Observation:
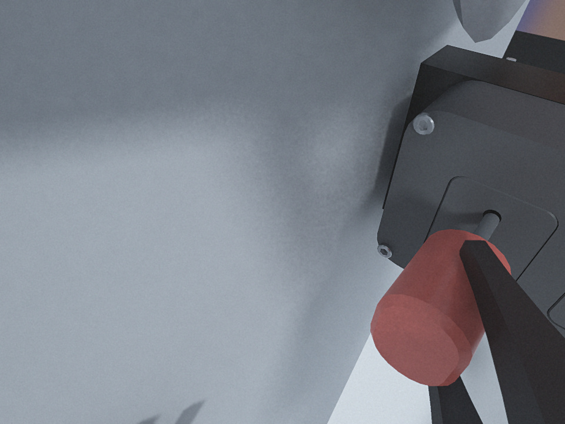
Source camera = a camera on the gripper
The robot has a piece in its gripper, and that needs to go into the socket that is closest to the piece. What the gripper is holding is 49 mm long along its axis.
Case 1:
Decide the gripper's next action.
It's lined up and straight, so guide it straight in.
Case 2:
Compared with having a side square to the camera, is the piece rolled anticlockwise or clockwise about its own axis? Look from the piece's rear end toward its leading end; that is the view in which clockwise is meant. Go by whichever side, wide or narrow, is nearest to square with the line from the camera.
Anticlockwise
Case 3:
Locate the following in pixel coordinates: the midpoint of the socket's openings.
(480, 237)
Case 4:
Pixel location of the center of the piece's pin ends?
(480, 238)
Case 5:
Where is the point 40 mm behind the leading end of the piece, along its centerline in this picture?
(426, 323)
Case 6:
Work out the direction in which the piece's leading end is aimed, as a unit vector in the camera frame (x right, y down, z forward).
[0.65, -0.53, 0.54]
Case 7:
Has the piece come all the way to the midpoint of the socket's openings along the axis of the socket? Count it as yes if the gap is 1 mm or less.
Yes
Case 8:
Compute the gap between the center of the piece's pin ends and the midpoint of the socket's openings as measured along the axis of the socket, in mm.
0 mm
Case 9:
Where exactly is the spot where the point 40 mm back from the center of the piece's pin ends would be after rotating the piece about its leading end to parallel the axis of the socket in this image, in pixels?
(426, 324)
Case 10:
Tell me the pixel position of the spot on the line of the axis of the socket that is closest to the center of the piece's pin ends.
(480, 237)
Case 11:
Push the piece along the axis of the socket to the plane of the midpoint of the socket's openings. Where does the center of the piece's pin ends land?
(480, 238)
